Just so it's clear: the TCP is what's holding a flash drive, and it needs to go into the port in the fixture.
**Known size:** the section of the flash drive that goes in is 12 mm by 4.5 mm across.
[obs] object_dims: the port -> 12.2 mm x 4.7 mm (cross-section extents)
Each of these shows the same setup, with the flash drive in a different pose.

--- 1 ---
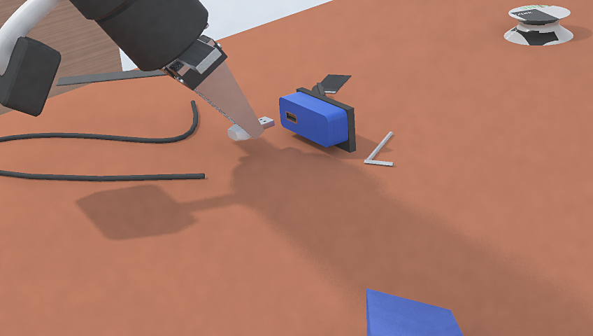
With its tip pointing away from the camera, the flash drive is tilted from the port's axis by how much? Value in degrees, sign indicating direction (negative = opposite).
-1
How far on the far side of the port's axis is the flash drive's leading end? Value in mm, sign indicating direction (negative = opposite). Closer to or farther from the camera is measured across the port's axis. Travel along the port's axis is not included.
-3.5
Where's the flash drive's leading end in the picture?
[270, 120]

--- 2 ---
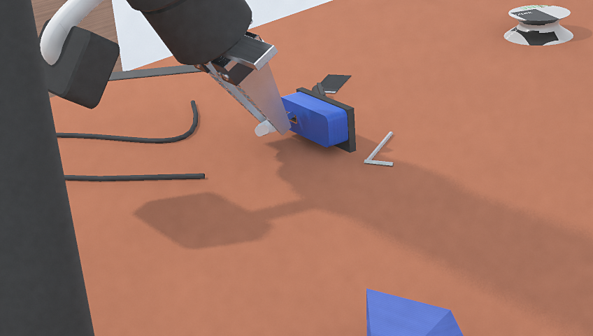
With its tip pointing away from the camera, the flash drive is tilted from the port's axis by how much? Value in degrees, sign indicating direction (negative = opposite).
+18
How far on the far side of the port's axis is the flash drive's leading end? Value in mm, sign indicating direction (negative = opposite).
-0.7
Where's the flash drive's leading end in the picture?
[288, 116]

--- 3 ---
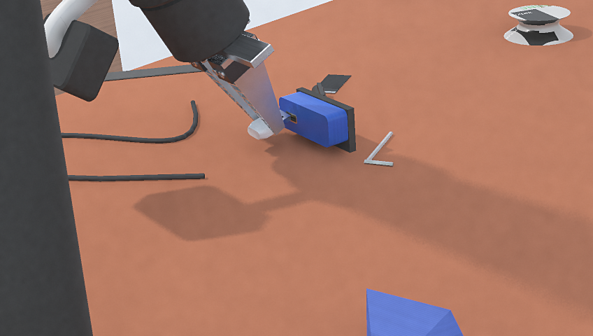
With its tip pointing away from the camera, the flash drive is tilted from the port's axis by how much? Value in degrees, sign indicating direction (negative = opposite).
+5
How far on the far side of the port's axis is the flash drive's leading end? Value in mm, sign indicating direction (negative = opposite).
+4.8
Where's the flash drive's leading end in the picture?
[285, 114]

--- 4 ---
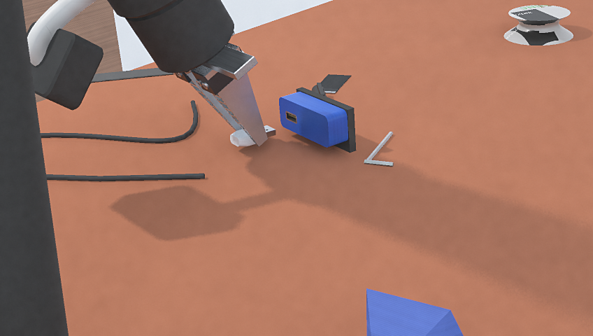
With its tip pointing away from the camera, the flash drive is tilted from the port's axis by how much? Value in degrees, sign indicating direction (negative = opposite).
0
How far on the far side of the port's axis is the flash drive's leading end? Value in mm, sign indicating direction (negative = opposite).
+14.3
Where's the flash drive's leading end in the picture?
[271, 130]

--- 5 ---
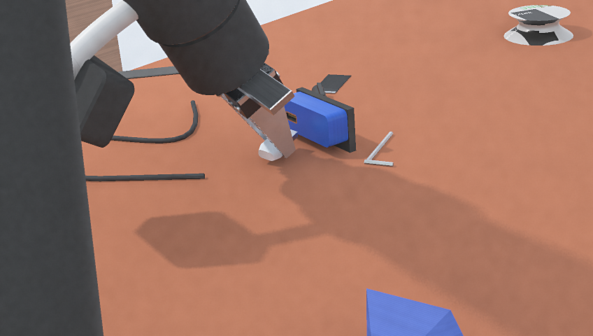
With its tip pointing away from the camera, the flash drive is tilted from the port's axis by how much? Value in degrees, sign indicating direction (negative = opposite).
+14
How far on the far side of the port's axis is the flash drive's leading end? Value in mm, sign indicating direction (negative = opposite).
-9.6
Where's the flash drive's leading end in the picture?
[291, 131]
